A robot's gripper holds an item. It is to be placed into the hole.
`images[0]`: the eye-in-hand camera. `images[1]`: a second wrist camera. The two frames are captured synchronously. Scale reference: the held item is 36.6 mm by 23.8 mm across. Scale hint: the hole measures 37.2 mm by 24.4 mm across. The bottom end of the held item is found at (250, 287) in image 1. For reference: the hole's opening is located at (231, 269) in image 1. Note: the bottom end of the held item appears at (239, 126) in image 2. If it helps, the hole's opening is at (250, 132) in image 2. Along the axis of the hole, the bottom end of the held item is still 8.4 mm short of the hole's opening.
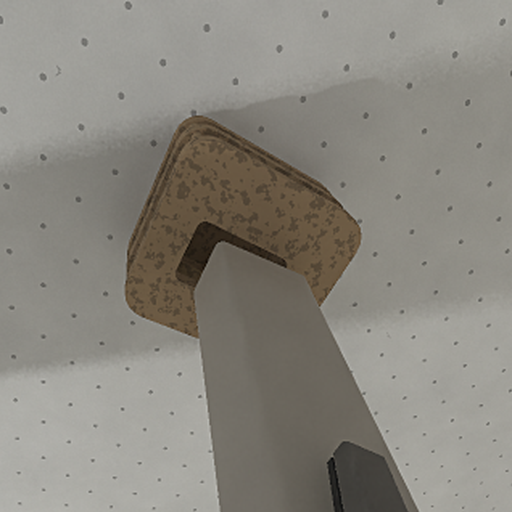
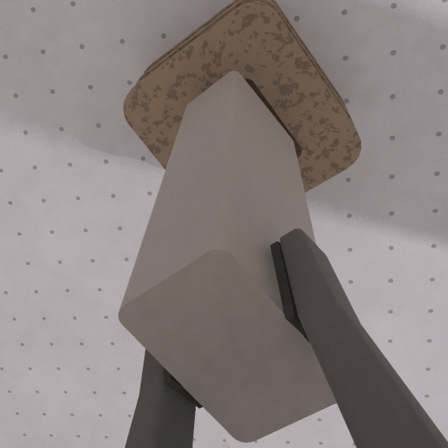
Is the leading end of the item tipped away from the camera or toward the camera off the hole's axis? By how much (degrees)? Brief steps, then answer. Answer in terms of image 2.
If it were straight, the item would be seen about 20° from end-on
It's seen about 19° from end-on
Its tail end leans 20 - 19 = 1° toward the camera, so its leading end points away from the camera
So: away, 1 degree
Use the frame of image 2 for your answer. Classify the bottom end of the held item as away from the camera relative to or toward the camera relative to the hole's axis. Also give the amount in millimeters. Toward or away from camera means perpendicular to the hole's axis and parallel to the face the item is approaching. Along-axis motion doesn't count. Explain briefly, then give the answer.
Image 2: leading end at (239, 126), hole at (250, 132)
Image 1: leading end at (250, 287), hole at (231, 269)
Let g be the gap along the axis, d the offset away from image 2's camera, and s the offset to the right in image 2
s ≈ -4.0 mm
In image 2 it looks -2.1 mm out along the axis: 0.35 g + 0.94 d + 0.02 s = -2.1
In image 1 it looks 7.9 mm out along the axis: 0.43 g - 0.9 d + 0.11 s = 7.9
Solving: g = 8.4 mm, d = -5.3 mm
So: toward, 5.3 mm
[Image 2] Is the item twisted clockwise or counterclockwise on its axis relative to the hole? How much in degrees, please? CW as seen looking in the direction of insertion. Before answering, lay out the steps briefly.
Across its leading end, its midline runs from (214, 145) to (266, 107)
Matched to the hole, that would run from (213, 144) to (267, 108)
So it's rolled about 2° counterclockwise
So: counterclockwise, 2 degrees
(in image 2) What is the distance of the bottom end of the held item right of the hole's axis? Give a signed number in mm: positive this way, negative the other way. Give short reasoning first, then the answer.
Leading end at (239, 126), hole at (250, 132)
Gap along the axis ≈ 8.4 mm
Pushed straight in, it lands at (240, 119)
Its miss has a component of 10.6 px left
Scale that way ≈ 2.67 px/mm
Offset = 10.6 / 2.67 = 4.0 mm
So: -4.0
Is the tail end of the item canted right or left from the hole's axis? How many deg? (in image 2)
right, 1 degree
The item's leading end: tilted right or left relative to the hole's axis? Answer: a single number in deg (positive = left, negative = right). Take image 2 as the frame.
+1
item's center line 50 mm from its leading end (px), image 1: (274, 367)
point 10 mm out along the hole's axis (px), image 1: (235, 281)
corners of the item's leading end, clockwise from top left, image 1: (218, 238), (308, 277), (277, 329), (191, 296)
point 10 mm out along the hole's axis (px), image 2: (249, 142)
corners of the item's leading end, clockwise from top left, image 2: (182, 107), (235, 67), (297, 145), (244, 181)
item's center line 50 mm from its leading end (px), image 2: (238, 183)
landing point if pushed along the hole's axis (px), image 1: (246, 277)
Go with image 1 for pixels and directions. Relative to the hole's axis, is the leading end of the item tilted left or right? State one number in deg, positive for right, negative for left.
+1
